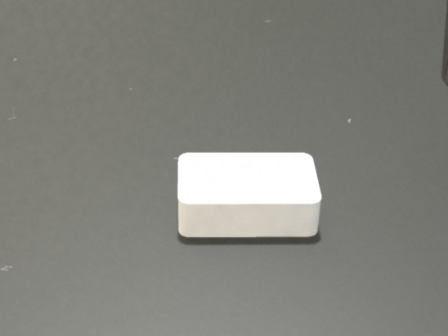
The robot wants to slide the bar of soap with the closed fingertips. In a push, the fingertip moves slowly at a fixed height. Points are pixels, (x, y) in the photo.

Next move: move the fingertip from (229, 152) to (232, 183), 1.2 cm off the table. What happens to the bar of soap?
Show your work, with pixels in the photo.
In the photo, it goes mostly down.
The center of mass is at (247, 193).
The push's line passes left of the center of mass.
Pushing down, left of the center of mass, turns it counterclockwise.
Answer: It slides, and turns counterclockwise by about 15° (seen from above).
